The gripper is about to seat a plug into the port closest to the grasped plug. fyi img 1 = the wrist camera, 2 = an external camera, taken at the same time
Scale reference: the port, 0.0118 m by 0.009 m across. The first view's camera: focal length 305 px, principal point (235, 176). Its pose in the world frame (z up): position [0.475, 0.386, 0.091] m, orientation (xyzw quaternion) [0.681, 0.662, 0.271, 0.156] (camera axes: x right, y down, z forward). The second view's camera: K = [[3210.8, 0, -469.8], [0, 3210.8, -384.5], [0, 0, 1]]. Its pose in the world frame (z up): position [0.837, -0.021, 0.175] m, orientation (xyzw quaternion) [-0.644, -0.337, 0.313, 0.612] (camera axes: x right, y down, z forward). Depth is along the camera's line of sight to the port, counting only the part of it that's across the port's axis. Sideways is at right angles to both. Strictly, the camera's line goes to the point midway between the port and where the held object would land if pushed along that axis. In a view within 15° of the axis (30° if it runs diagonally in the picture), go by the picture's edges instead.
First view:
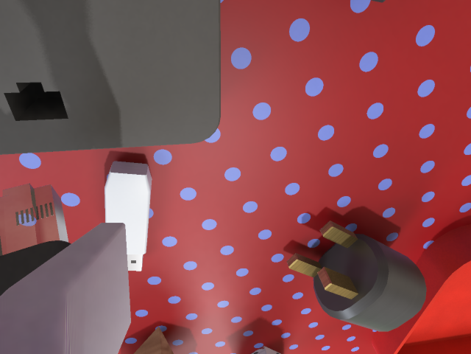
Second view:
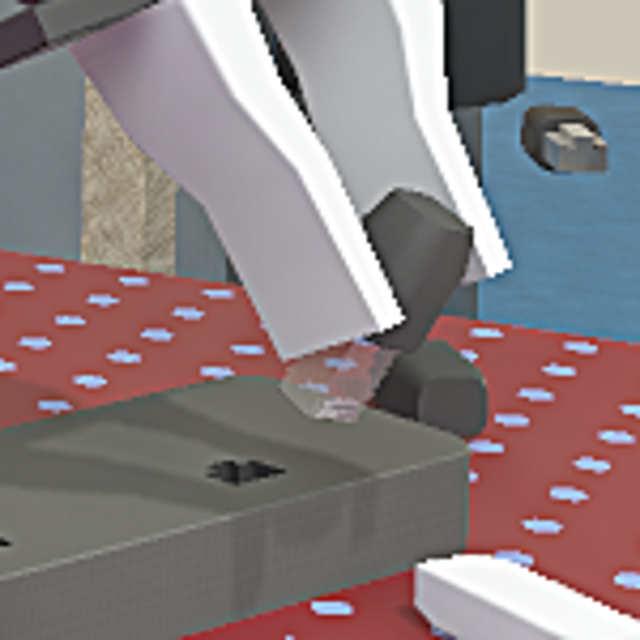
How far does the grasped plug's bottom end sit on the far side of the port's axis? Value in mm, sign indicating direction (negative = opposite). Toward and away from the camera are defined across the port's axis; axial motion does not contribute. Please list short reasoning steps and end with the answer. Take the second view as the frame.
The second view: tip at (315, 406), port at (244, 472)
The first view: tip at (27, 198), port at (37, 106)
Let g be the gap along the axis, d the offset away from the second view's camera, and s the offset to the right in the second view
s ≈ 10.3 mm
In the second view it looks 10.4 mm out along the axis: 0.95 g + 0.3 d = 10.4
In the first view it looks 17.6 mm out along the axis: 0.51 g - 0.86 d - 0.02 s = 17.6
Solving: g = 14.7 mm, d = -12.0 mm
Answer: -12.0

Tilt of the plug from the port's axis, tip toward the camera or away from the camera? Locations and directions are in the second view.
away

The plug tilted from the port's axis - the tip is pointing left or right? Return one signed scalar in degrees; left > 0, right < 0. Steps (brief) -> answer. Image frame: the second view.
Tip at (315, 406)
30 mm back along its center line: (417, 240)
If it were straight, that would be at (320, 209)
The difference has a component of 97.4 px right
At about 6.97 px/mm, that's 97.4 / 6.97 = 14.0 mm
Its back end leans asin(14.0 / 30) = 28° that way, so its tip points left
Answer: 28
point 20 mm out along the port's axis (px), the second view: (247, 345)
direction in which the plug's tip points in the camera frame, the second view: [-0.45, 0.87, 0.20]
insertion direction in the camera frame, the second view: [-0.01, 1.00, 0.06]
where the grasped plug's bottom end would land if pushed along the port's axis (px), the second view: (313, 503)
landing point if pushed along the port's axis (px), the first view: (49, 163)
